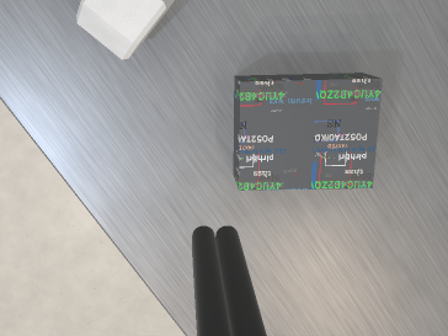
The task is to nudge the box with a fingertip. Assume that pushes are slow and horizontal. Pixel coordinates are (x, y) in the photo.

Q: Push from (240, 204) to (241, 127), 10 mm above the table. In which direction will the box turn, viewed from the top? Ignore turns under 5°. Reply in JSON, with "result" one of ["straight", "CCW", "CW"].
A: {"result": "CW"}
